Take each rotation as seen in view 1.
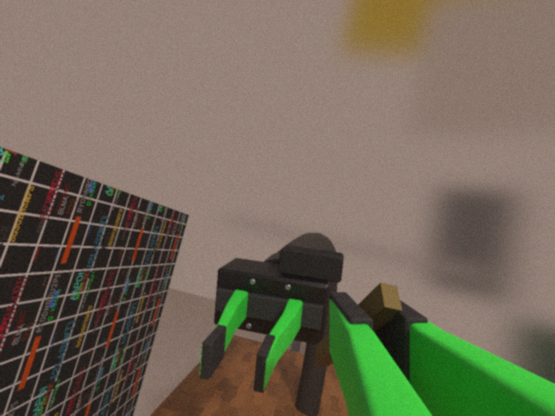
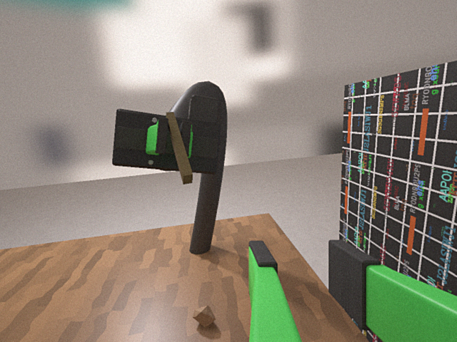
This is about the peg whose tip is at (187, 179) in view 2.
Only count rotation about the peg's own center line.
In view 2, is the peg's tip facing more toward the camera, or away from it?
toward

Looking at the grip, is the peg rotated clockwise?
yes

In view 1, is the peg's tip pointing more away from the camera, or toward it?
away

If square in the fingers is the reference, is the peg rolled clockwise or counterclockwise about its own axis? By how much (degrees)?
clockwise, 8°
